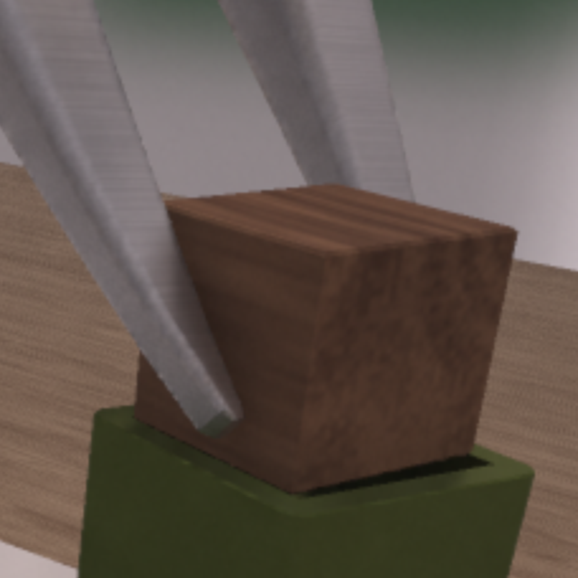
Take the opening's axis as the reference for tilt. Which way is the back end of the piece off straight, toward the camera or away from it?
Toward the camera, by 2°.

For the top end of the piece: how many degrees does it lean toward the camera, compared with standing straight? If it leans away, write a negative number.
+2°

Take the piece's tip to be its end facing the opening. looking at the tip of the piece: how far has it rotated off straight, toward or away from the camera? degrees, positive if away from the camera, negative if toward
+2°

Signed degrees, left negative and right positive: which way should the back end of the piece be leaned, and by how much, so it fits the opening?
+2°

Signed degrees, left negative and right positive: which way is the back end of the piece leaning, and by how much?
-2°

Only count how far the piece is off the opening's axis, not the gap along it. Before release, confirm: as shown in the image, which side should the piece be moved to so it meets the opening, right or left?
Right

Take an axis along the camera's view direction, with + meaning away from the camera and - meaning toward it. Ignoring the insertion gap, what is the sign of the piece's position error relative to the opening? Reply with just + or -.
-

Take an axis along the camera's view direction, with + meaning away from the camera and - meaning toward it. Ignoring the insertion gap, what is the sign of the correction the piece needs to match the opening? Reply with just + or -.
+
